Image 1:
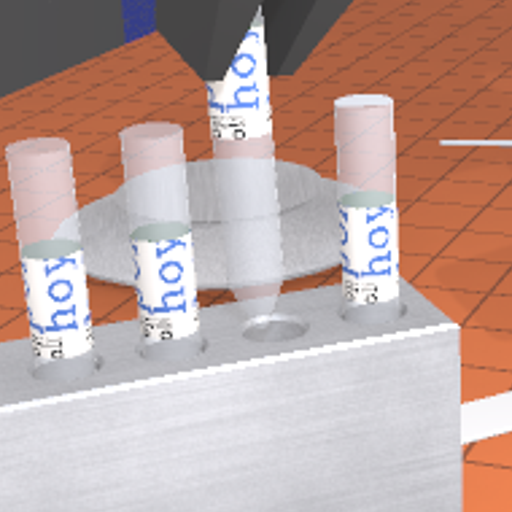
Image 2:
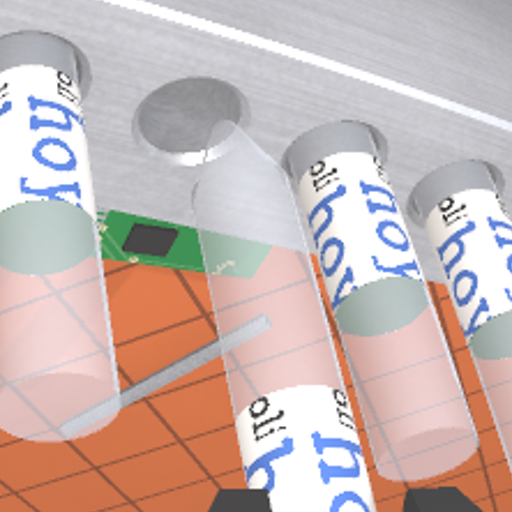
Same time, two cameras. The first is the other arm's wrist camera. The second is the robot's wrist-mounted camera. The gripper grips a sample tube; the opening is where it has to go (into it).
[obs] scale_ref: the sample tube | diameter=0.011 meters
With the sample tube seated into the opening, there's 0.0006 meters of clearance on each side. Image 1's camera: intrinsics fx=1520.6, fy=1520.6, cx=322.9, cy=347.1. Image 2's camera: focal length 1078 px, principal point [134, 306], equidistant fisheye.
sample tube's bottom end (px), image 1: [260, 326]
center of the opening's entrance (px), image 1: [273, 328]
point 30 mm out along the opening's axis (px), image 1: [263, 179]
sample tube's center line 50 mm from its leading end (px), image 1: [235, 66]
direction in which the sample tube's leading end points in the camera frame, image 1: [0.07, 0.92, 0.38]
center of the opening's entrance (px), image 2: [191, 122]
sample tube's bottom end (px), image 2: [224, 128]
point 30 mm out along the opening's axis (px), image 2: [238, 330]
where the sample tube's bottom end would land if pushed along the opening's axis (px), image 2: [222, 119]
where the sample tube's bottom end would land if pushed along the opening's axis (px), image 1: [260, 334]

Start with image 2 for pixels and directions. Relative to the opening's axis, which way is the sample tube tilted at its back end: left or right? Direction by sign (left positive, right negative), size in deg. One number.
0

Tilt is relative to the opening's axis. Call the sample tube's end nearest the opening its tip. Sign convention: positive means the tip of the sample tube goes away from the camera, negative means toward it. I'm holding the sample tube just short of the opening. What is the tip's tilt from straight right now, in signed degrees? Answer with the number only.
-2
